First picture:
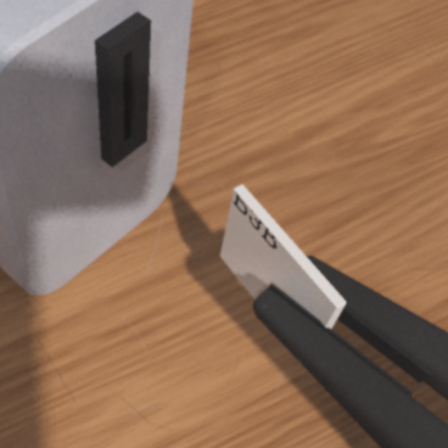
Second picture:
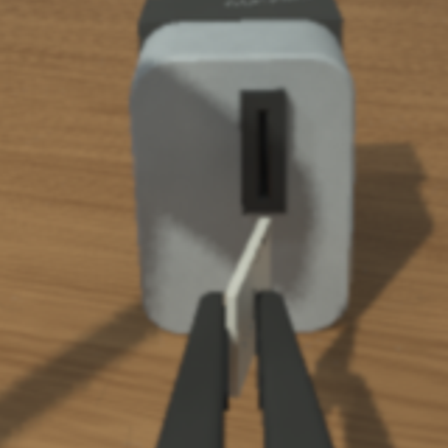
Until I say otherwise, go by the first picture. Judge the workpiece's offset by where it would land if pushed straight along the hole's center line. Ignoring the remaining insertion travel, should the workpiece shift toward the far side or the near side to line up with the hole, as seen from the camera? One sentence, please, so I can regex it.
It should shift toward the near side.
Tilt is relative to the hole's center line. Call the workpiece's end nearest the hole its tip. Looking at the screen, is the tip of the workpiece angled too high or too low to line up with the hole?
Too high
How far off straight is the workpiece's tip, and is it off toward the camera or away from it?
9°, away from the camera
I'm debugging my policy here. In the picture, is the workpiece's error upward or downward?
Downward
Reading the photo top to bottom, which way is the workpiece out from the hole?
Toward the bottom
